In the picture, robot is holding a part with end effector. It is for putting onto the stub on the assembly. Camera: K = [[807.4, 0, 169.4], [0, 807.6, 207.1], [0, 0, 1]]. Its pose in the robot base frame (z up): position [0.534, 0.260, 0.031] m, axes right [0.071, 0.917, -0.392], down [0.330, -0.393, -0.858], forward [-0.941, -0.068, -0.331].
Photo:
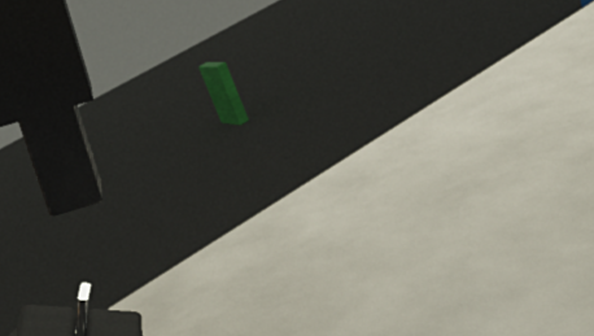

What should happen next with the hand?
Swing the part's tail end 22° right, pivoting on its leading end. Turn it 6° clockwise, as seen from its tail end. Move the part 2.0 mm right and 2.9 mm away from the camera. Then slide it straight on.

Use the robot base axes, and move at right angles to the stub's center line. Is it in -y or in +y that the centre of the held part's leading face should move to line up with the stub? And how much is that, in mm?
+y, 1.7 mm

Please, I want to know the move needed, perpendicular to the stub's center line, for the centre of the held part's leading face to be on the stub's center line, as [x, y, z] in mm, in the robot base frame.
[-2.9, 1.7, -1.0]

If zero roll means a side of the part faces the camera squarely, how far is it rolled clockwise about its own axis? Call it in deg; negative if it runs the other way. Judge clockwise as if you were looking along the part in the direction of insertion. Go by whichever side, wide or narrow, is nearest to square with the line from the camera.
5

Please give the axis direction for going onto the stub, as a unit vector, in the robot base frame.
[0.00, -0.50, -0.87]
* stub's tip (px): (84, 291)
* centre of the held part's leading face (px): (76, 197)
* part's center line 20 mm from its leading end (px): (25, 40)
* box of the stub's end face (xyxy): [78, 283, 89, 299]
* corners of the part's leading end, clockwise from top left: (52, 193), (100, 179), (103, 202), (49, 218)
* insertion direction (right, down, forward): [-0.11, 0.94, 0.32]
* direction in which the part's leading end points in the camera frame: [0.26, 0.91, 0.31]
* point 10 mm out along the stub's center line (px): (90, 221)

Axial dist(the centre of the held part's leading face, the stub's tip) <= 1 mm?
no
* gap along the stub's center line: 14.0 mm
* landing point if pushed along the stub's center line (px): (68, 300)
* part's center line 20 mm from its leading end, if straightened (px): (89, 35)
